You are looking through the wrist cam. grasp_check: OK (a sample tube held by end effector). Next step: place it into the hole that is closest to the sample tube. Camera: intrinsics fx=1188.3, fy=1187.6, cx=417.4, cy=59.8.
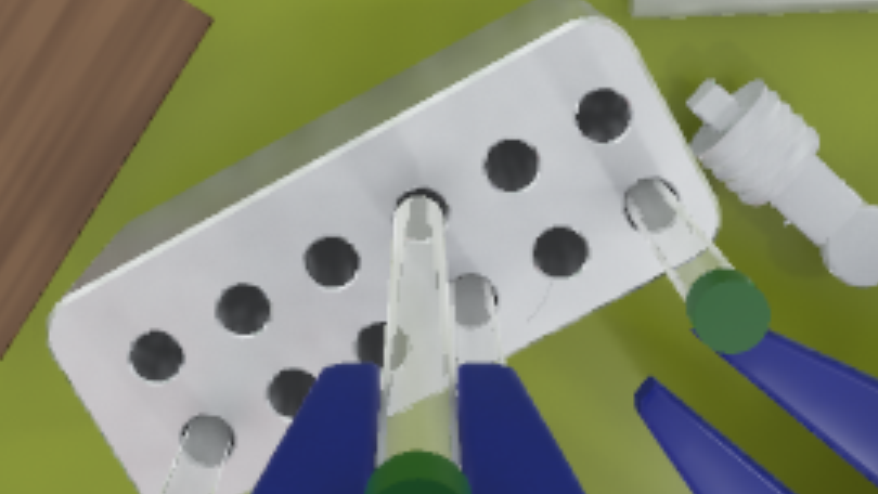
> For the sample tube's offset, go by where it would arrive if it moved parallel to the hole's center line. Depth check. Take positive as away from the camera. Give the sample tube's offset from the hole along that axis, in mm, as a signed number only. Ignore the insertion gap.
-1.7
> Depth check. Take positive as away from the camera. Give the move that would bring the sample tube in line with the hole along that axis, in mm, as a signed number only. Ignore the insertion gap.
+1.7
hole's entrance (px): (421, 215)
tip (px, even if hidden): (418, 218)
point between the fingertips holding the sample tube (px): (418, 379)
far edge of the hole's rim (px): (421, 241)
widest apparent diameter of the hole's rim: 54 px
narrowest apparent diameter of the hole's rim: 51 px
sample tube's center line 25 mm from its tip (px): (418, 265)
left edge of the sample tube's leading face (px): (396, 218)
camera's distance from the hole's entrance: 21.1 cm
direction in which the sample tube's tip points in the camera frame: [0.00, -0.15, 0.99]
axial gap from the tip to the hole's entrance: 8.1 mm
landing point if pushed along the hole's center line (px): (418, 205)
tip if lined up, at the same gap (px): (421, 228)
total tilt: 0.0 degrees
